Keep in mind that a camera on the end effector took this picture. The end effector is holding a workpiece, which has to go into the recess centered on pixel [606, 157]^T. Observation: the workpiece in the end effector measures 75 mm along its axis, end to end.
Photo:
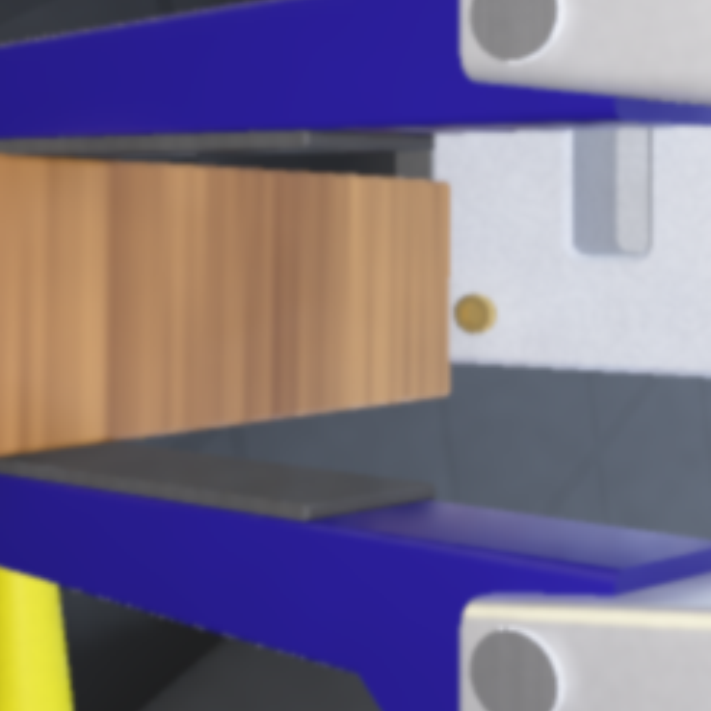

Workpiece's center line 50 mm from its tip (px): (107, 298)
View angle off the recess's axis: 18°
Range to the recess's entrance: 22.2 cm
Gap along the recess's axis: 45.4 mm
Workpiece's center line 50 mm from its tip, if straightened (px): (117, 313)
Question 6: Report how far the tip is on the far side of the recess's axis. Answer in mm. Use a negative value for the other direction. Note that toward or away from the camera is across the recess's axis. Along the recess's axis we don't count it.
1.1
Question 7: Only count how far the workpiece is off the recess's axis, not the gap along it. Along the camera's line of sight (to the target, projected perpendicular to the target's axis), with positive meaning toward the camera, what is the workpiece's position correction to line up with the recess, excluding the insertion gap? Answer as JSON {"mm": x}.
{"mm": 1.1}
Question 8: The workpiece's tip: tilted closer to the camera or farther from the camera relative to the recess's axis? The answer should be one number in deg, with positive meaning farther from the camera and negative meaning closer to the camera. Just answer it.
-1
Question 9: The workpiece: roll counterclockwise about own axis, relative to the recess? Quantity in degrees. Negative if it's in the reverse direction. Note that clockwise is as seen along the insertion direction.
0
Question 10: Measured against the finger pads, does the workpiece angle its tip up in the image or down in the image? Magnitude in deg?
Down, 1°
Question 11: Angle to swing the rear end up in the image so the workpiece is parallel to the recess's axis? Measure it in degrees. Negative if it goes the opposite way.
-1
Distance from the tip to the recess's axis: 12.2 mm
